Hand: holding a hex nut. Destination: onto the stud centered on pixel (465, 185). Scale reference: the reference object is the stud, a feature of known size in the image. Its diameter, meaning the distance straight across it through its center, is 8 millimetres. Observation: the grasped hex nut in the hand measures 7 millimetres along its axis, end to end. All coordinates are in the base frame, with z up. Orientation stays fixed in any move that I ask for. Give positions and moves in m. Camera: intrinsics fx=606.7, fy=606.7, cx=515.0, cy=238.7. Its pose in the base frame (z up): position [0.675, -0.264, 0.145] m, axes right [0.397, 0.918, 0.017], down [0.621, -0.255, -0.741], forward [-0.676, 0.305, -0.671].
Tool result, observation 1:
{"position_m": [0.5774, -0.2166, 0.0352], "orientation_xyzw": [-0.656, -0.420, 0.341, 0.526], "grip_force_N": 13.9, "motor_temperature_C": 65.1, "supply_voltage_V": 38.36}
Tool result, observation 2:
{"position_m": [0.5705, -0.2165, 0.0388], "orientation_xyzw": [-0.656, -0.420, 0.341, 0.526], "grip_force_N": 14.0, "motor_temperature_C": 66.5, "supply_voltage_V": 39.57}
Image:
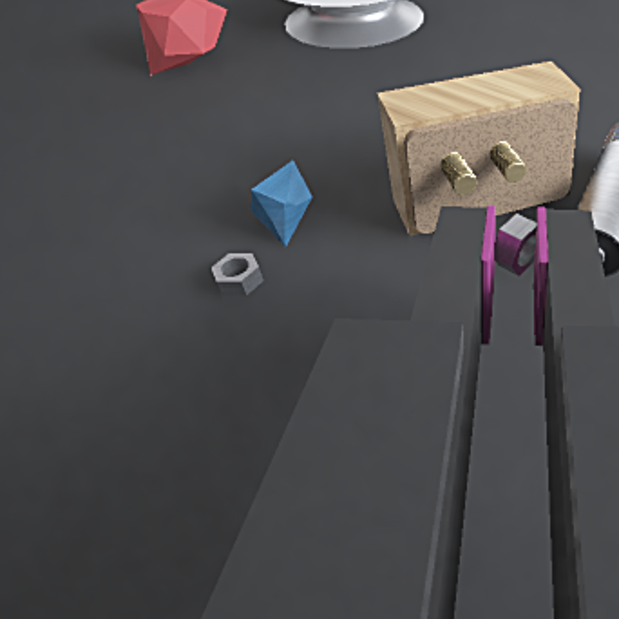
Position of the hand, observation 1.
[0.5774, -0.2166, 0.0352]

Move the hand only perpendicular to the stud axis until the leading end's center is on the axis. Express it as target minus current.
[0.0000, 0.0023, -0.0104]

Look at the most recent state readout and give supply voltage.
39.57 V

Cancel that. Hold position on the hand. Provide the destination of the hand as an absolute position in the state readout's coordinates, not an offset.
[0.5705, -0.2165, 0.0388]
